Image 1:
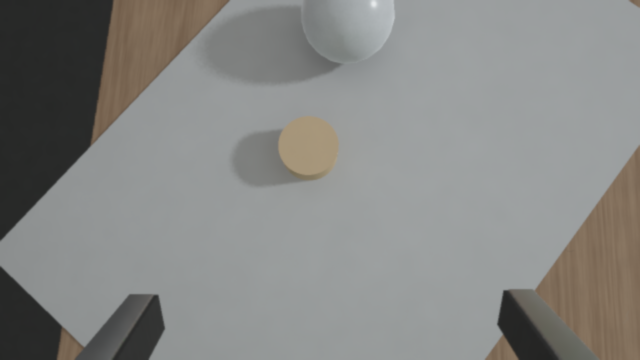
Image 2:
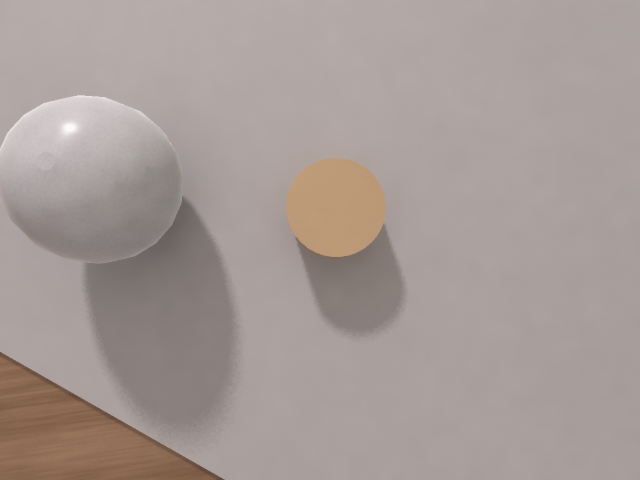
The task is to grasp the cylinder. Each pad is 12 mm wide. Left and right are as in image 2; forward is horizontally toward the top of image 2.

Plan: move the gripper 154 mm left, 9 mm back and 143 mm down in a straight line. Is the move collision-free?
Yes
